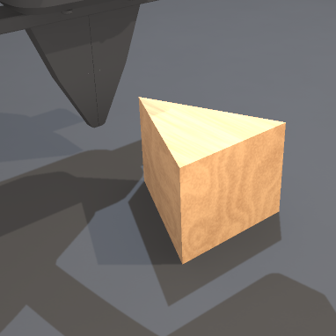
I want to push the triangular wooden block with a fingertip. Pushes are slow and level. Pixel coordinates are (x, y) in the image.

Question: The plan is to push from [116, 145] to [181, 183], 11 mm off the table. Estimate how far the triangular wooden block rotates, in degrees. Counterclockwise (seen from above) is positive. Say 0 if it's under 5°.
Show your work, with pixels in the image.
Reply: In the image, it goes mostly right.
The center of mass is at [200, 173]. Projected to the push's height, it's at [200, 194].
The push's line passes through the center of mass.
Pushing right, through the center of mass, slides it with almost no turn.
Answer: 0
